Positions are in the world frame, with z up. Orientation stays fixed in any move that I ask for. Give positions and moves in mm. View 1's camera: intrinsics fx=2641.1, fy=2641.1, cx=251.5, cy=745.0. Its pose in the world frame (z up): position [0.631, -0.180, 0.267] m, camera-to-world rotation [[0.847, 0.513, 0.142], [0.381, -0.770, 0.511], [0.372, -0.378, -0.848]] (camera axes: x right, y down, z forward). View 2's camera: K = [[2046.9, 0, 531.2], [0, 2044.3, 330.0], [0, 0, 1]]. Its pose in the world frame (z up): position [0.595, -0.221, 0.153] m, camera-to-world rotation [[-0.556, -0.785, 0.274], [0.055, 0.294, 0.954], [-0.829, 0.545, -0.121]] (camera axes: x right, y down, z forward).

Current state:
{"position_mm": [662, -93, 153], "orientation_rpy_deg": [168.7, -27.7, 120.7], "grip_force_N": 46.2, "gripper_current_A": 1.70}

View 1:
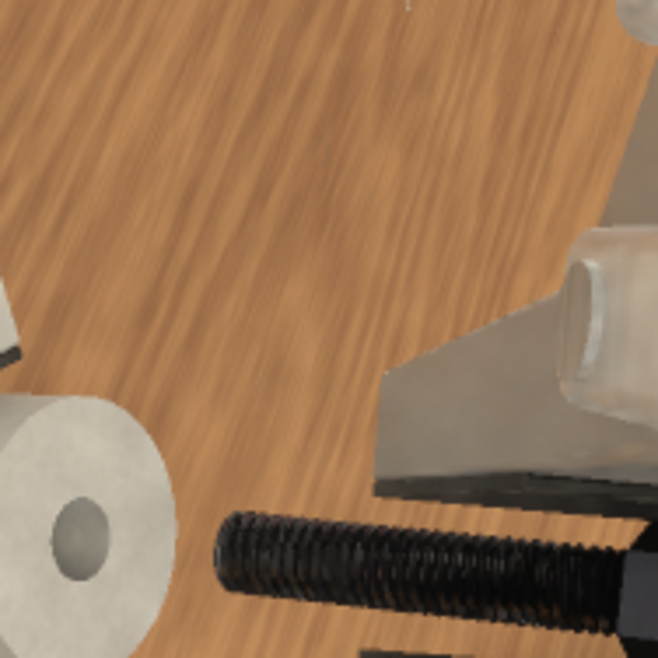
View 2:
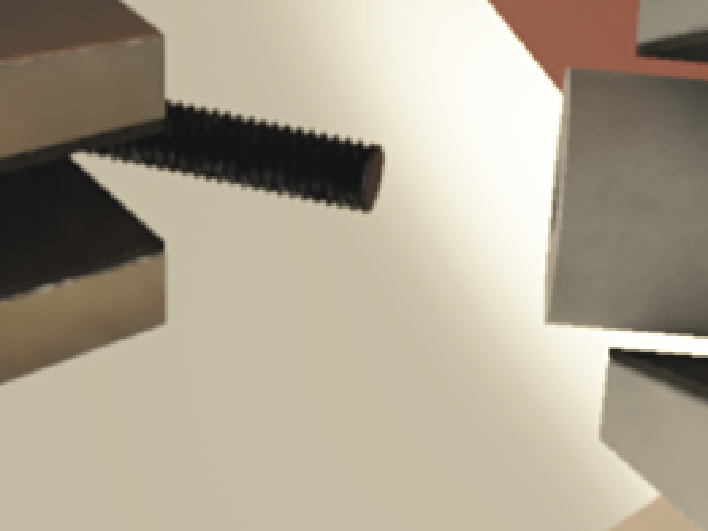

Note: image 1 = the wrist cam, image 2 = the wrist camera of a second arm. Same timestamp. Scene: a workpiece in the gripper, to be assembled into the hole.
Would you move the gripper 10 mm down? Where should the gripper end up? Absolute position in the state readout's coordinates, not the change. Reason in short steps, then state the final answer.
Now at [662, -93, 153]
Move by [0, 0, -10]
x: 662 + 0 = 662
y: -93 + 0 = -93
z: 153 - 10 = 143
Final answer: [662, -93, 143]
